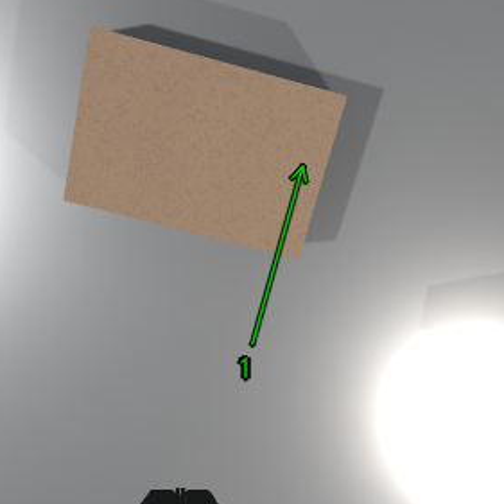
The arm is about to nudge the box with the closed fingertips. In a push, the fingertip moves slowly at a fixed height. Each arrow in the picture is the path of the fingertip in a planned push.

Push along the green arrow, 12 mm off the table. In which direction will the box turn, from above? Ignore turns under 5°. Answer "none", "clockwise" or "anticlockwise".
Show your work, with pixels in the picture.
The push goes from [252, 344] to [302, 166].
In the picture, it goes mostly up.
The center of mass is at [201, 147].
The push's line passes right of the center of mass.
Pushing up, right of the center of mass, turns it counterclockwise.
Answer: anticlockwise
